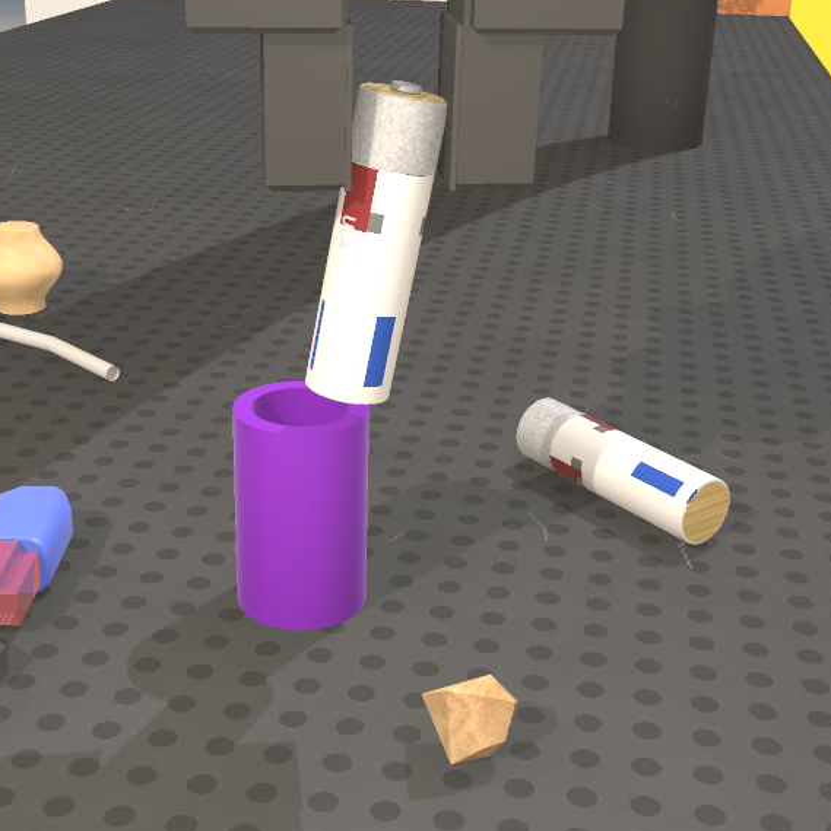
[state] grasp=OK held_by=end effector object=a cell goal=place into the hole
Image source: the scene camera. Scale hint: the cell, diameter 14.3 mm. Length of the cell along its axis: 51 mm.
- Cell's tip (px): (346, 390)
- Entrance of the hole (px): (301, 406)
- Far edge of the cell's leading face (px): (345, 376)
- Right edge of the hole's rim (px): (350, 406)
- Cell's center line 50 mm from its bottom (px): (405, 91)
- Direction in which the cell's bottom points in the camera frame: [-0.19, 0.92, 0.34]
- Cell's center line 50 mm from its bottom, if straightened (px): (350, 88)
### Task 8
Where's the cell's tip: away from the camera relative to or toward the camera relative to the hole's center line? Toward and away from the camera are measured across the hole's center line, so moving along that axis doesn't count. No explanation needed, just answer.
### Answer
Toward
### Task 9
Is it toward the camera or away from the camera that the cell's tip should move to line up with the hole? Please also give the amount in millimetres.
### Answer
Away, 7 mm
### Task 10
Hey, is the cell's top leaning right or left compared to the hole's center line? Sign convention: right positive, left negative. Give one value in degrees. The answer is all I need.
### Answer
10
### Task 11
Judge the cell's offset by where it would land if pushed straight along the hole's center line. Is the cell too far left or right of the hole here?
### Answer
right
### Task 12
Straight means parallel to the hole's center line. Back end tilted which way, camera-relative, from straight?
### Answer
Away from the camera.
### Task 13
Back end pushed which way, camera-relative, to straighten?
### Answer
Toward the camera.
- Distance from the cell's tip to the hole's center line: 10 mm
